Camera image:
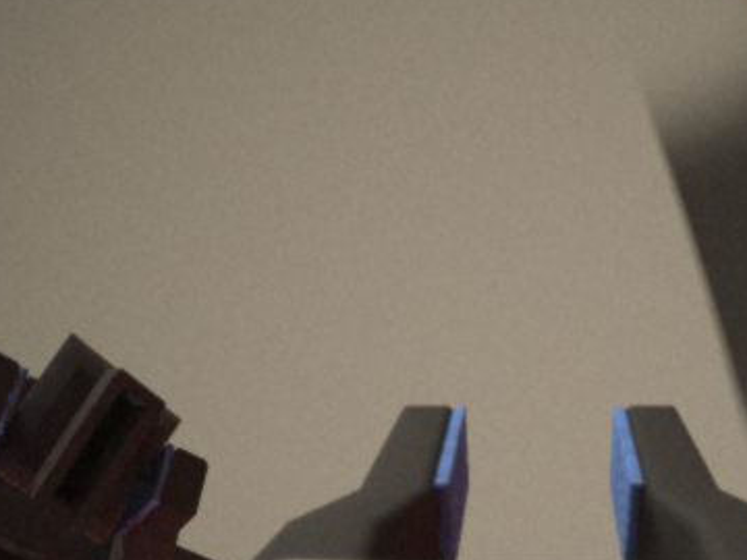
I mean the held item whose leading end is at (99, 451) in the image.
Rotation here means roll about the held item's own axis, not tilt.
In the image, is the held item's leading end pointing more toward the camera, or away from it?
toward
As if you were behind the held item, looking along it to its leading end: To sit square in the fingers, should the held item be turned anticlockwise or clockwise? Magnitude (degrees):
clockwise, 10°
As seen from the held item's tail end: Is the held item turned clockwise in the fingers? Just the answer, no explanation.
no
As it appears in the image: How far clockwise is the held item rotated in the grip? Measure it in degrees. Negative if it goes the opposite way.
10
